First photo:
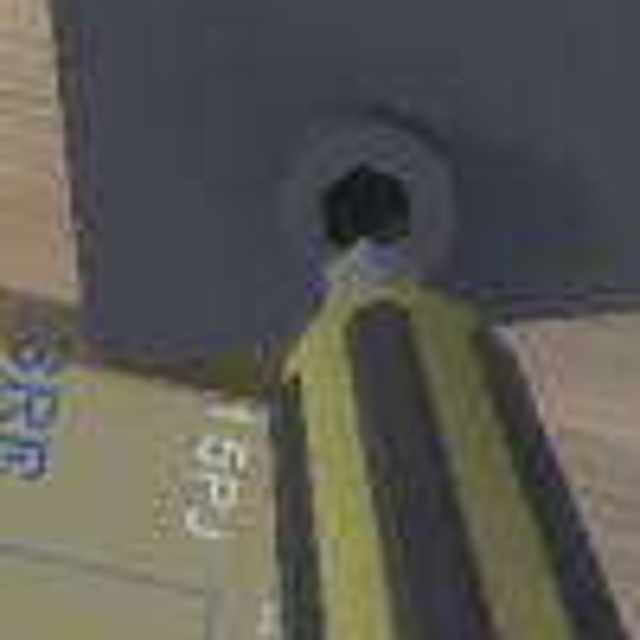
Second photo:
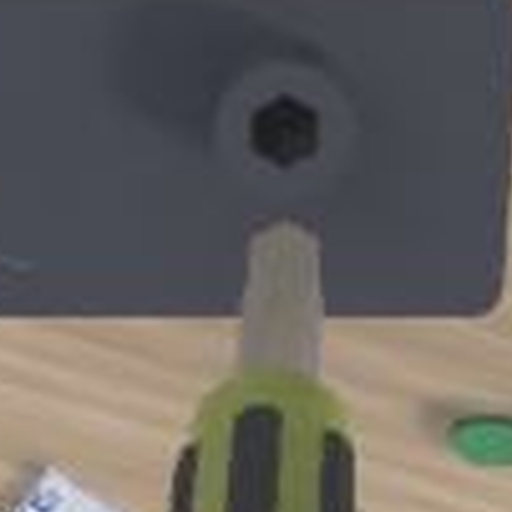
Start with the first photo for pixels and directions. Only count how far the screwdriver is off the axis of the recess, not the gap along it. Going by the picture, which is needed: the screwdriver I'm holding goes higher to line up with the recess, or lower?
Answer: lower
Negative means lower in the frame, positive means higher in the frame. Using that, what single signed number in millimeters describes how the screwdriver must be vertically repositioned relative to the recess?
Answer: -1.8 mm
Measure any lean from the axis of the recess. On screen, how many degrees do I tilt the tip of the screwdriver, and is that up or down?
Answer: 4.3°, up
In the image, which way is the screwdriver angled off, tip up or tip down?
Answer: Tip down
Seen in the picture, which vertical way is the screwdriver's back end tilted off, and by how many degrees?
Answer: Up, 4.3°
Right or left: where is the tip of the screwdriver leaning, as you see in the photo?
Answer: left
